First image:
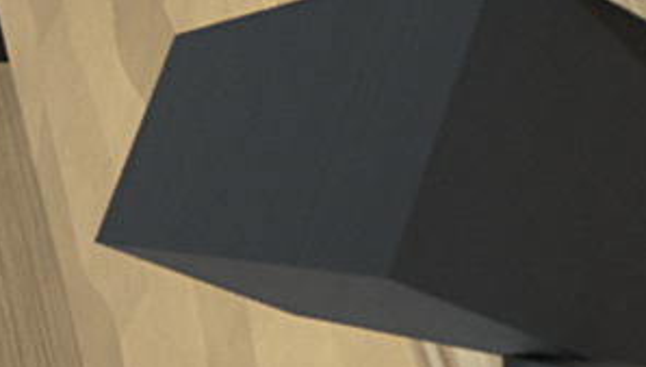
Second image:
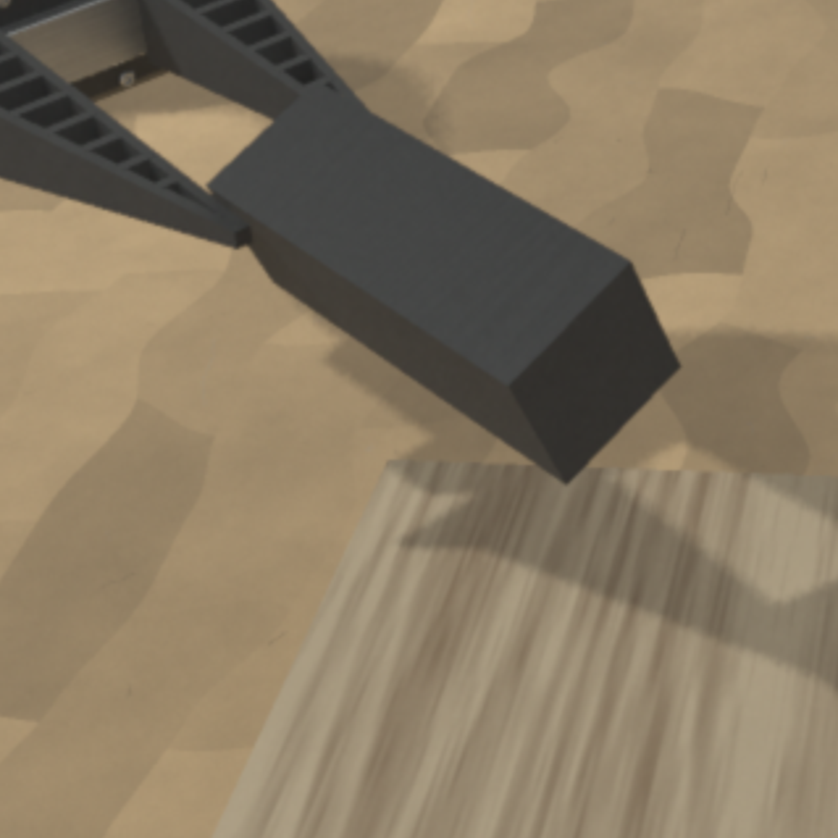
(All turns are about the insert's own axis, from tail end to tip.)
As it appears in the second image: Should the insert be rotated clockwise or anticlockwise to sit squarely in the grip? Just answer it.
Clockwise
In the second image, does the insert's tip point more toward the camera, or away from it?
Toward
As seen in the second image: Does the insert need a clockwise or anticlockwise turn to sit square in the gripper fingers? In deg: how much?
22.6 degrees clockwise
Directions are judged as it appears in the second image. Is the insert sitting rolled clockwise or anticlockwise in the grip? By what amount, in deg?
22.6 degrees anticlockwise
